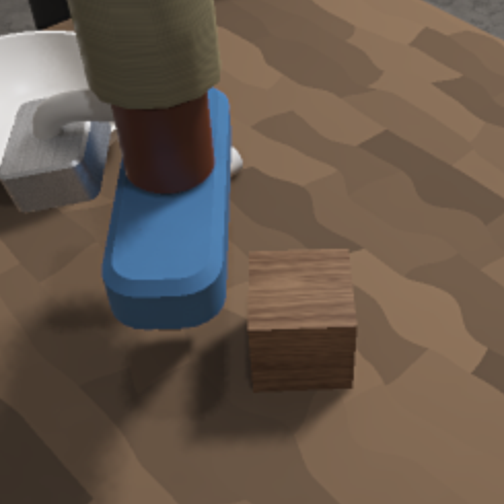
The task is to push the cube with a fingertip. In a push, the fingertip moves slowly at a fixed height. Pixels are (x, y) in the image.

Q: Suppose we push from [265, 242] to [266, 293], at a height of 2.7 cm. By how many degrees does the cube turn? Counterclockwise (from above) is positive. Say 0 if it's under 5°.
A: 14
